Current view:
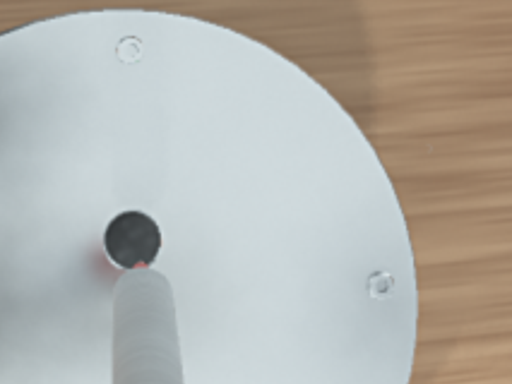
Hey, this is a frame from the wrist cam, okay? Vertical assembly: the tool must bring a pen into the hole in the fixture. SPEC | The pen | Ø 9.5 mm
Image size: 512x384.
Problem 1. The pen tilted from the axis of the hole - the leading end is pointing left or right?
Right
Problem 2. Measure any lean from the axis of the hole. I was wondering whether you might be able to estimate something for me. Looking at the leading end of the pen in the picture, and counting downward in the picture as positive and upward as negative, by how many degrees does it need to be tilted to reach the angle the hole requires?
+15°
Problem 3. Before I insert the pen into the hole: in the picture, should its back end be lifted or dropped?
Lifted
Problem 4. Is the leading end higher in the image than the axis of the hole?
No
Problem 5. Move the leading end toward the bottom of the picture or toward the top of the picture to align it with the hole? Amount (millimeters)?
Up, 3 mm
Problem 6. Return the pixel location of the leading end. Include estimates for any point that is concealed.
[140, 263]
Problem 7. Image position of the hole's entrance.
[133, 240]
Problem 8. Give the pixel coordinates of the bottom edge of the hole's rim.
[133, 269]
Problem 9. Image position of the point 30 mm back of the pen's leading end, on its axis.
[146, 350]
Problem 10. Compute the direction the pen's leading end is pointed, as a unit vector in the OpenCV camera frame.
[0.00, -0.24, 0.97]
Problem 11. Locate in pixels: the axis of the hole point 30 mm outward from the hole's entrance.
[166, 267]
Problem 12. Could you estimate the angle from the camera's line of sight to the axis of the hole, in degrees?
12°
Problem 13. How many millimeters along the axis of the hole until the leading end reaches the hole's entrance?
Unclear when looking along the axis: probably 0 to 11 mm. A side view would settle it.
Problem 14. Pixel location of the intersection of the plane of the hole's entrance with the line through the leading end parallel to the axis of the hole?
[133, 256]
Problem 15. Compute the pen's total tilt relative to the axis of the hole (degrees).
17°
